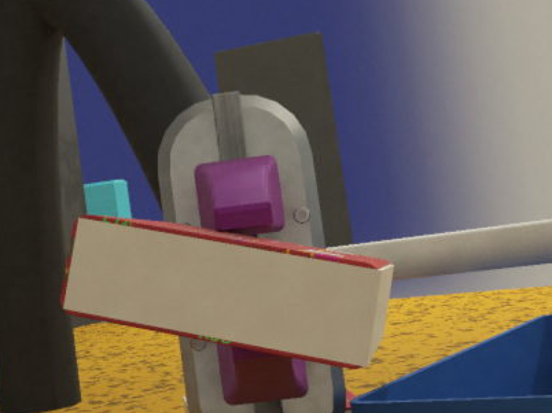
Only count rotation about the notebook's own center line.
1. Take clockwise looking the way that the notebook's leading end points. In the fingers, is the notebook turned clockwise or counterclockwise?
Counterclockwise

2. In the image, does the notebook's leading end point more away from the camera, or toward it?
Toward
